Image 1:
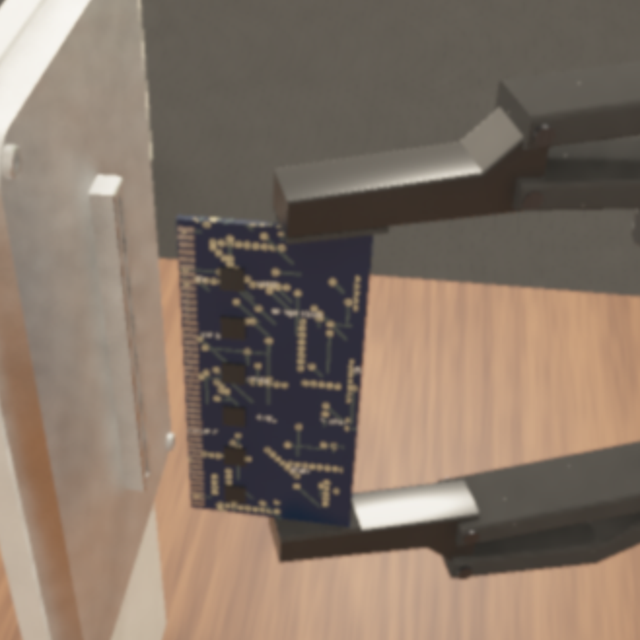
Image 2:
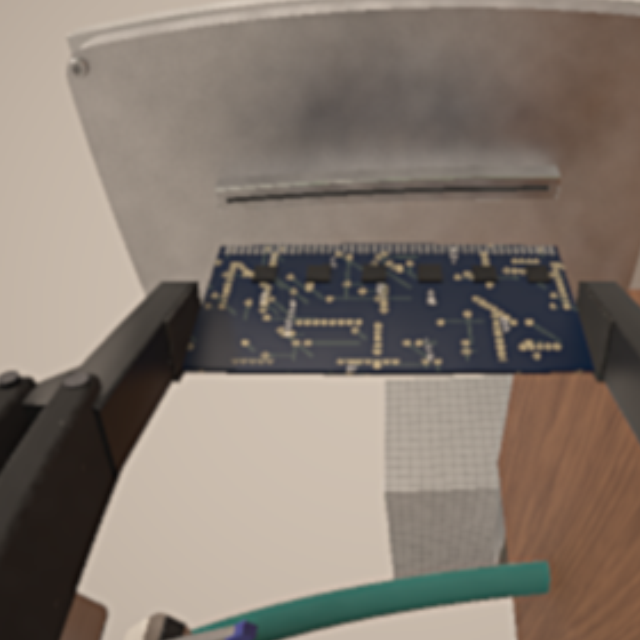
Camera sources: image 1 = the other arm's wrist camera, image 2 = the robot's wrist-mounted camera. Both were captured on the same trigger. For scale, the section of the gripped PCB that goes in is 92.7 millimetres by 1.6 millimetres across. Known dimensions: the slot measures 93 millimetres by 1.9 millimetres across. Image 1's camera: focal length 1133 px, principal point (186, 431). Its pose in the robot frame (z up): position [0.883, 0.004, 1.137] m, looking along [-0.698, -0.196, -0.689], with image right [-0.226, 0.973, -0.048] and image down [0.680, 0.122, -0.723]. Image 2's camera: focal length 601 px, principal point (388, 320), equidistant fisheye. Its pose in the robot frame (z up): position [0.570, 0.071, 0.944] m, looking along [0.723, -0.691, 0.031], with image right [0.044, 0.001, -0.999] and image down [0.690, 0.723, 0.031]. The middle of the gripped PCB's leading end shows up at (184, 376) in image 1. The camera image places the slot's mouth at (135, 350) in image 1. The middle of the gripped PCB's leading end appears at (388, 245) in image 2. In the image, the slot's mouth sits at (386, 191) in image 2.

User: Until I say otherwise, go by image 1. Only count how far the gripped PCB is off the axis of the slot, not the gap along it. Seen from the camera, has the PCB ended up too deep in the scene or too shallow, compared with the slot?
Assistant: Too shallow
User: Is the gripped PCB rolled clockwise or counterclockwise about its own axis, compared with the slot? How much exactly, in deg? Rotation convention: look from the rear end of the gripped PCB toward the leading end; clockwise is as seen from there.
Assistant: Clockwise, 3°
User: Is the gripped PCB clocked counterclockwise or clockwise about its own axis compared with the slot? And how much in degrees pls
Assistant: Clockwise, 3°
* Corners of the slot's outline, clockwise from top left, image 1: (121, 202), (148, 467), (146, 472), (119, 206)
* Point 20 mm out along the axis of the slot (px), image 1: (210, 358)
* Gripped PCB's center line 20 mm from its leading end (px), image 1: (262, 384)
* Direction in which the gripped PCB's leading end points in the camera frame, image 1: [-0.98, -0.11, 0.18]
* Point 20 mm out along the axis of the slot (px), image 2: (386, 234)
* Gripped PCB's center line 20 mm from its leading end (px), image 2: (388, 296)
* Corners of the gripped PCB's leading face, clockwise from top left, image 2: (228, 245), (548, 245), (547, 249), (229, 249)
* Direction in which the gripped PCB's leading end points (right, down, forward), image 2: [0.00, -0.71, 0.71]
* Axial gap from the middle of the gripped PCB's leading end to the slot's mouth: 14.8 mm
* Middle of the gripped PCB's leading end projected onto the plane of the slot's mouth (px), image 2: (388, 214)
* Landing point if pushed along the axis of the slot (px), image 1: (128, 370)
